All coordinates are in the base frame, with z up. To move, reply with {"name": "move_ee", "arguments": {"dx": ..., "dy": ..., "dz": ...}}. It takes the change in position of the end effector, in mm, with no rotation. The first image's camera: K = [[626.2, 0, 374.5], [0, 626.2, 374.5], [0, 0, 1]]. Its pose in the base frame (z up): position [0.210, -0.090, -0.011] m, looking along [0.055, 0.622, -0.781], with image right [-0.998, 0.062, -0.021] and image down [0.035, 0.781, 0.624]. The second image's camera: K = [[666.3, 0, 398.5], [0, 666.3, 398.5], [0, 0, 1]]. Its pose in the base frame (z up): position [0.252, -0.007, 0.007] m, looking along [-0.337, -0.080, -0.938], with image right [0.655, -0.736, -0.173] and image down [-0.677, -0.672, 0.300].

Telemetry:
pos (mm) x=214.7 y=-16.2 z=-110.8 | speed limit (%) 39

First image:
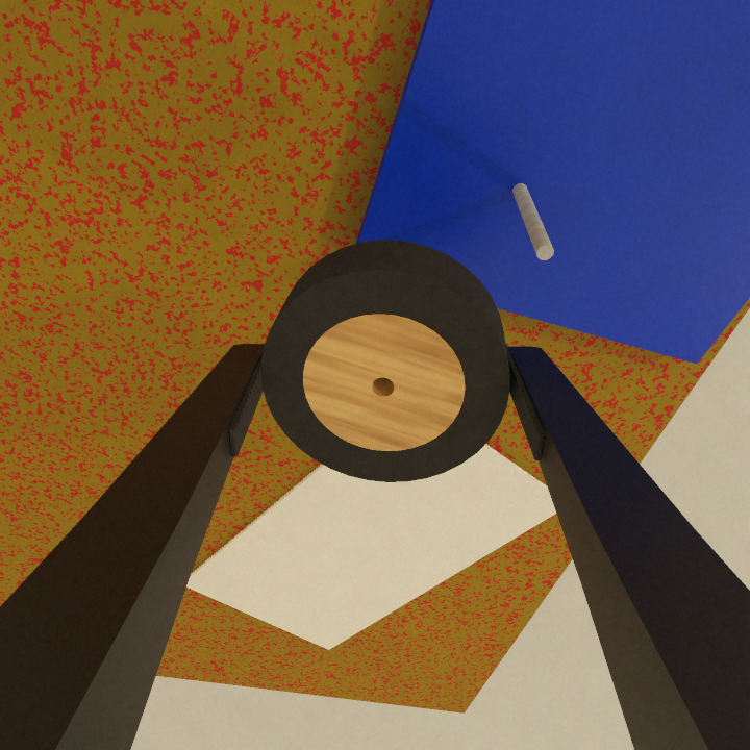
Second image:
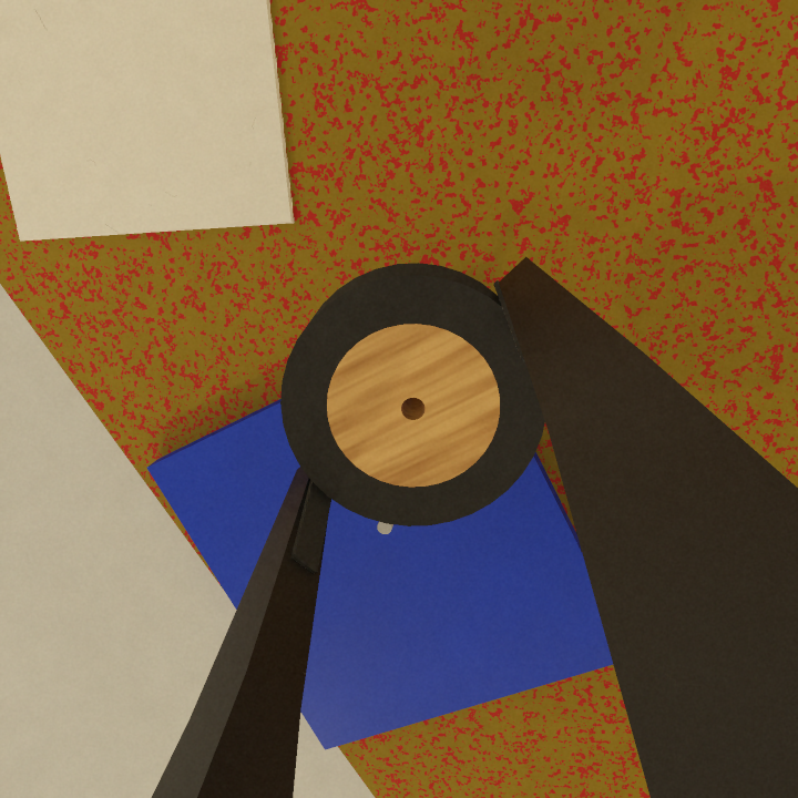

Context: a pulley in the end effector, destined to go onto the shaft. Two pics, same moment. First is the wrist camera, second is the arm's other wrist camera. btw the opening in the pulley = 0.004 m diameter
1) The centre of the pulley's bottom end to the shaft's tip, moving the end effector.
{"name": "move_ee", "arguments": {"dx": -29.2, "dy": -17.2, "dz": -3.5}}
